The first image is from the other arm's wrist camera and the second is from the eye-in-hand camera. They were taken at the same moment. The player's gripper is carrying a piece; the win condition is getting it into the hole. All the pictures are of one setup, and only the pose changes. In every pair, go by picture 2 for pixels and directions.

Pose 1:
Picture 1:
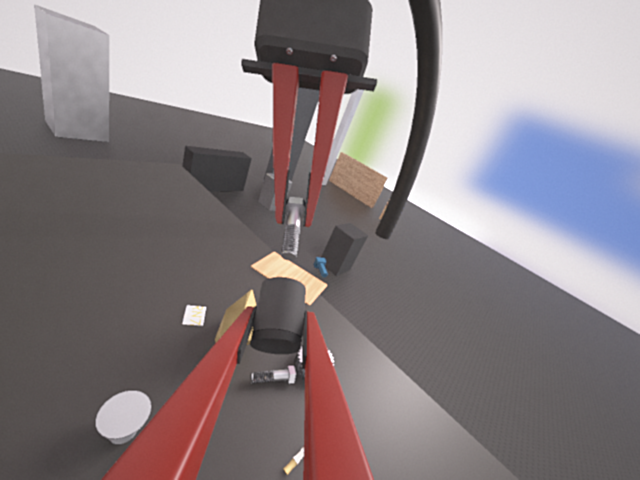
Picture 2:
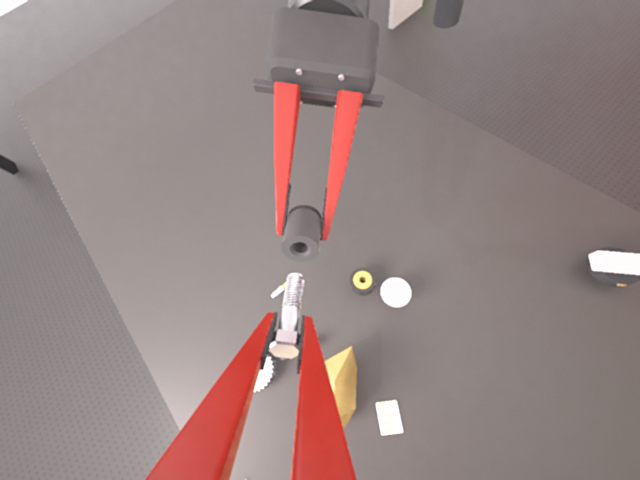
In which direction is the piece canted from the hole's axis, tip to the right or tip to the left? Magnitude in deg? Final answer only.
0°
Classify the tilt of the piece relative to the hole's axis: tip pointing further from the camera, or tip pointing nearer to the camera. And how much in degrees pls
1° further
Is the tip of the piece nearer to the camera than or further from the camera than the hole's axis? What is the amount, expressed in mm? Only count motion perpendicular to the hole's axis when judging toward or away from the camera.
1.7 mm further
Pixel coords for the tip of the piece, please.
x=295, y=278
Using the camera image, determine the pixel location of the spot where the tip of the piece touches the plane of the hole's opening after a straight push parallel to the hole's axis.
x=299, y=251
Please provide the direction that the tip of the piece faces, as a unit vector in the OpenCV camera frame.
[0.06, -0.69, 0.72]

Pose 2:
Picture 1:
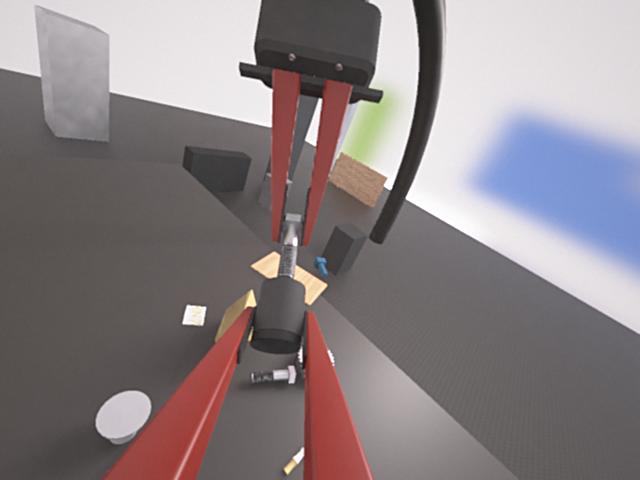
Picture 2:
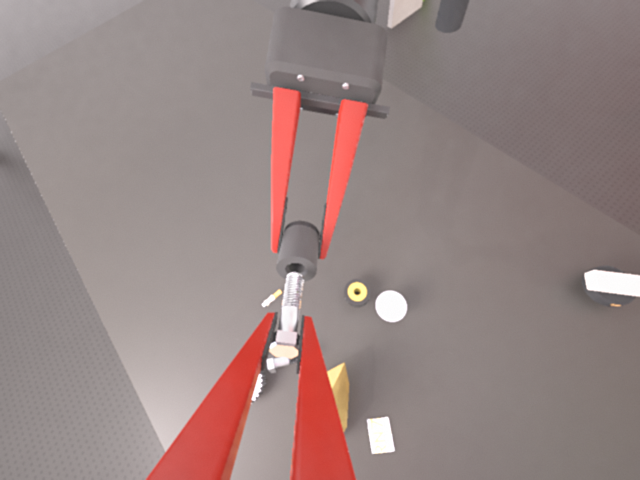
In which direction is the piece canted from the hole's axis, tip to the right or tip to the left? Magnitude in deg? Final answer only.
0°
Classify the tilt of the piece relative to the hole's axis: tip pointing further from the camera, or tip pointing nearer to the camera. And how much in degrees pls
0°
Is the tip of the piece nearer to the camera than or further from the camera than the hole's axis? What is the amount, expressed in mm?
0.0 mm
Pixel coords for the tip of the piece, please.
x=295, y=277
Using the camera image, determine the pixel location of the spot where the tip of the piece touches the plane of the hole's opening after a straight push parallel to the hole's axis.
x=296, y=270
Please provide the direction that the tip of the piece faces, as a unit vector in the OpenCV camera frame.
[0.05, -0.71, 0.70]

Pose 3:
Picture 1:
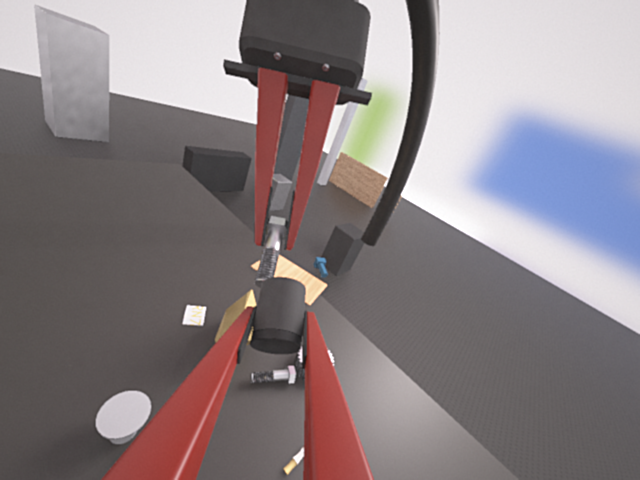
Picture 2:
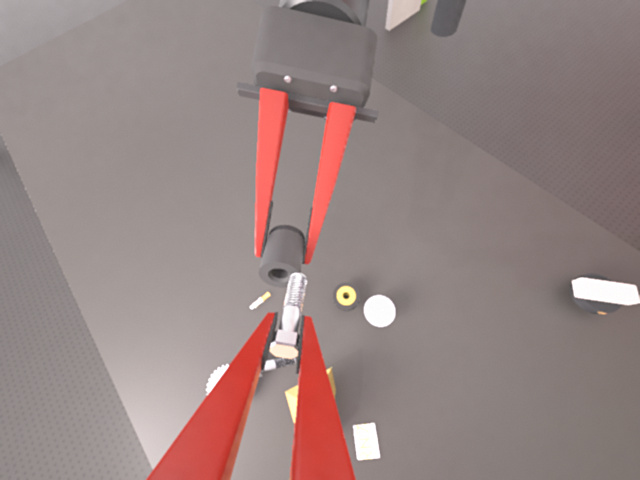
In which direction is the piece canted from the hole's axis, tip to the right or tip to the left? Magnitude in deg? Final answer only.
3° right
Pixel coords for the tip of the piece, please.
x=298, y=277
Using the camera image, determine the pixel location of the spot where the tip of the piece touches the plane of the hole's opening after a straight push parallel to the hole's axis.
x=298, y=277
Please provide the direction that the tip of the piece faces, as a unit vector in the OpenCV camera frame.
[0.10, -0.70, 0.71]

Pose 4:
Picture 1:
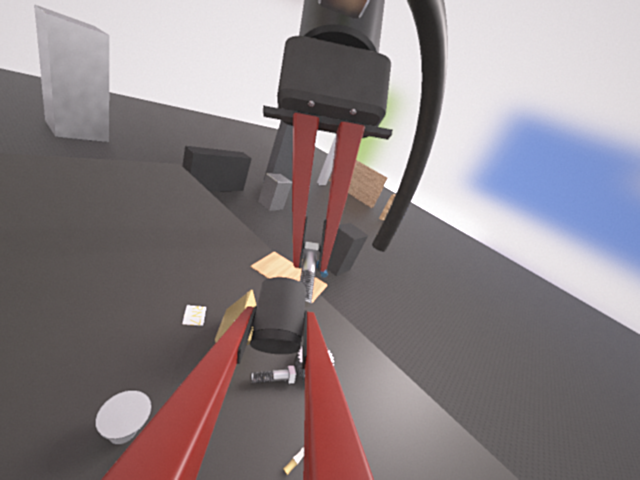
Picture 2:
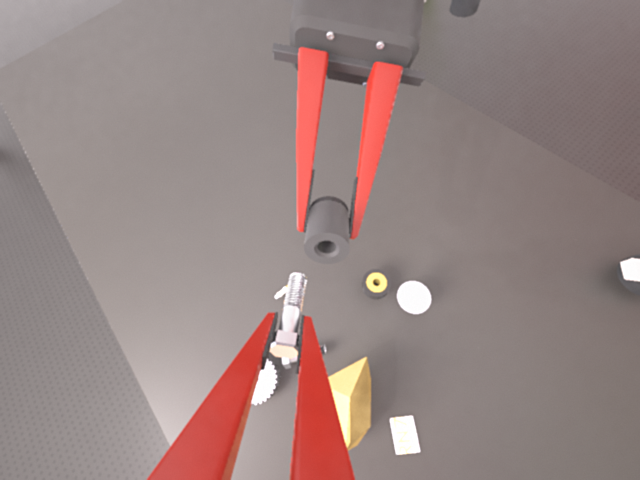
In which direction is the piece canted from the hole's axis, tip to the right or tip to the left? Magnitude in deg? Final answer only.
3° right
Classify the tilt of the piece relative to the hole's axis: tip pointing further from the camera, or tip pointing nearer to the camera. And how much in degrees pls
0°
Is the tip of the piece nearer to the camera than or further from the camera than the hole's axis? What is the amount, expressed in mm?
27.4 mm further
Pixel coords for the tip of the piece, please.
x=298, y=277
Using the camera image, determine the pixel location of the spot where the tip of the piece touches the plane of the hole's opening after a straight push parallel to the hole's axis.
x=299, y=273
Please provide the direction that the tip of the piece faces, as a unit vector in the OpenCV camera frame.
[0.10, -0.71, 0.70]

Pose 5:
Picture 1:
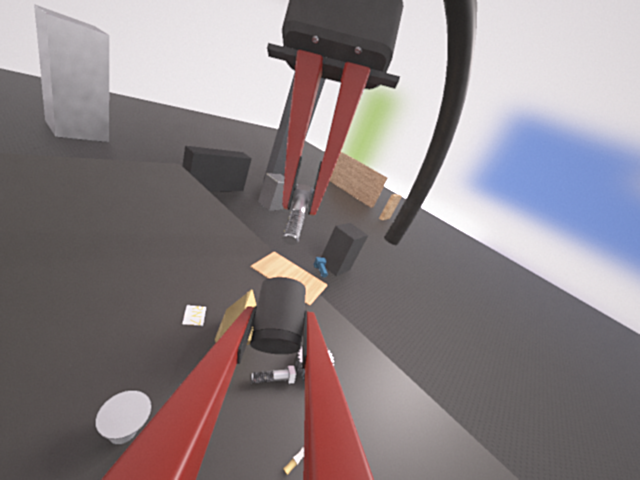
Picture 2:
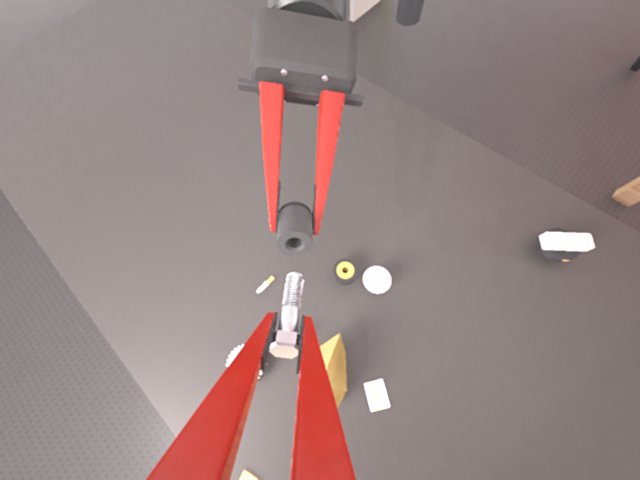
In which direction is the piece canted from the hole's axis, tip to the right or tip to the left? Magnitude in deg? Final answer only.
6° right
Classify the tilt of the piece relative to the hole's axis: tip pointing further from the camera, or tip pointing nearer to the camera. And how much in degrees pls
0°
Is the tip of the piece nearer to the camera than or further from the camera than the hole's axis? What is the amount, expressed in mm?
4.9 mm nearer
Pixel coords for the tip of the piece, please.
x=295, y=277
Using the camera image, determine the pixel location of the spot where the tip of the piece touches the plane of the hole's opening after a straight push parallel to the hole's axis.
x=295, y=240
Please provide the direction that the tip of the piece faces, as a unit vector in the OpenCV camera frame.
[0.05, -0.71, 0.70]

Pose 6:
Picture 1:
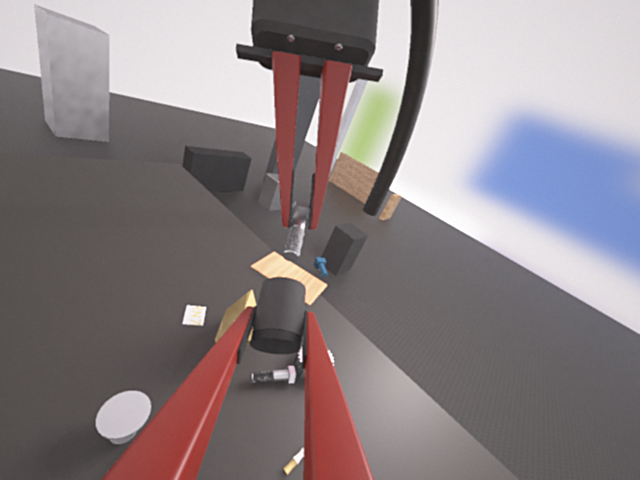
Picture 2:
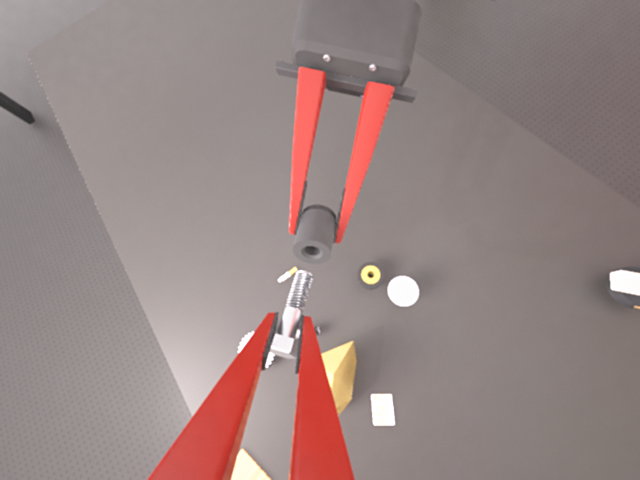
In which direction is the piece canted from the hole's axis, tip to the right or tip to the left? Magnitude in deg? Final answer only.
5° right
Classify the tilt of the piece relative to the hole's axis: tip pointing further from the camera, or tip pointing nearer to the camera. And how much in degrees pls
6° nearer
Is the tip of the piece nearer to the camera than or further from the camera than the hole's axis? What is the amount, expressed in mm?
4.0 mm nearer
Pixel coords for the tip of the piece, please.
x=304, y=274
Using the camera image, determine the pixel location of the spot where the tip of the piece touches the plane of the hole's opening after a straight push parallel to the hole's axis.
x=310, y=249
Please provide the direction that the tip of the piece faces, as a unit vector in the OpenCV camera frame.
[0.24, -0.80, 0.55]
